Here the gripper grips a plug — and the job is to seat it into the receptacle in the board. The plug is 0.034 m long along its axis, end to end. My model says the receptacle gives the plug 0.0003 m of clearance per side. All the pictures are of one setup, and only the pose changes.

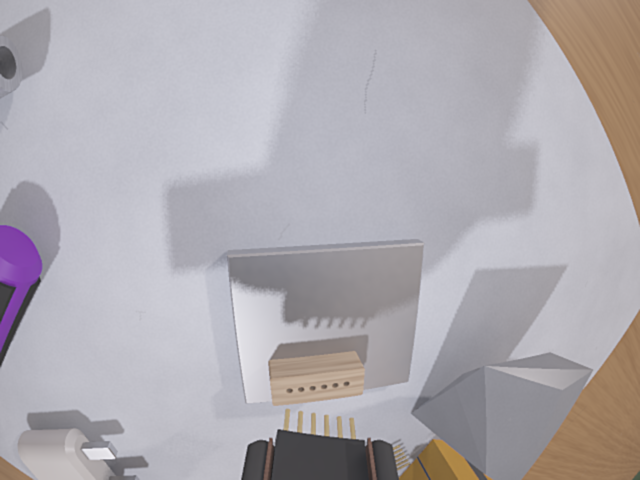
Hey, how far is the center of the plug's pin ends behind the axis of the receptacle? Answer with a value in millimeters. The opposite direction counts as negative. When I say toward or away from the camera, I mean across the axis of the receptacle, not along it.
-1.9
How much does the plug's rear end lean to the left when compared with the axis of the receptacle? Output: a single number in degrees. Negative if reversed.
11.4

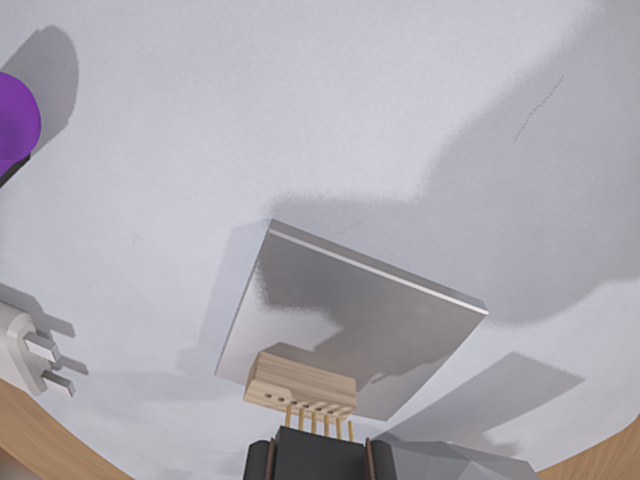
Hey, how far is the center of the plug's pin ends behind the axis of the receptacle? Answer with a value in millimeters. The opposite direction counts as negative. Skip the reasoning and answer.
3.1
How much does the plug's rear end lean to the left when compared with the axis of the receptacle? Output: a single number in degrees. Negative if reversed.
-0.9

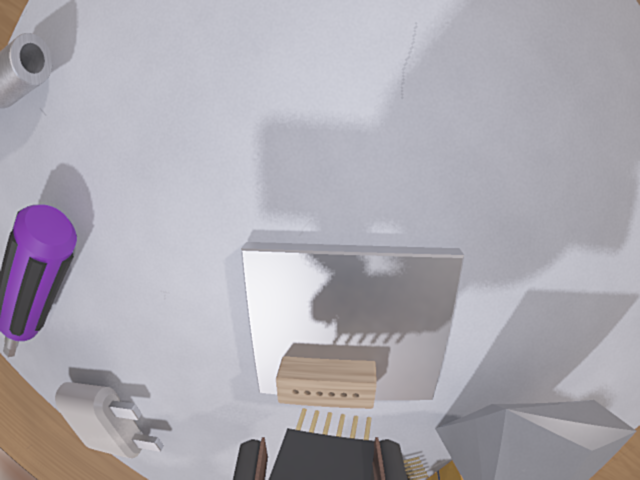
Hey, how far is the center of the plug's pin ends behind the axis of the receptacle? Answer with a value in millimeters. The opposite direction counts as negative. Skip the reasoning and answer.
-1.5
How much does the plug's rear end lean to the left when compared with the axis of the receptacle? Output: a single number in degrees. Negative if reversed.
6.1

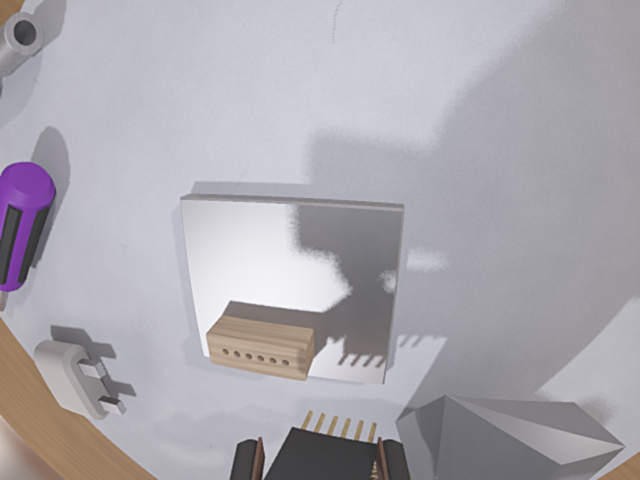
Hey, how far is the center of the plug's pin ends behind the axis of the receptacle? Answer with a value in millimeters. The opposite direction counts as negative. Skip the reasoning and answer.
6.1
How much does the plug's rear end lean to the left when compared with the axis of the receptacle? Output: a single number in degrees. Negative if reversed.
5.7
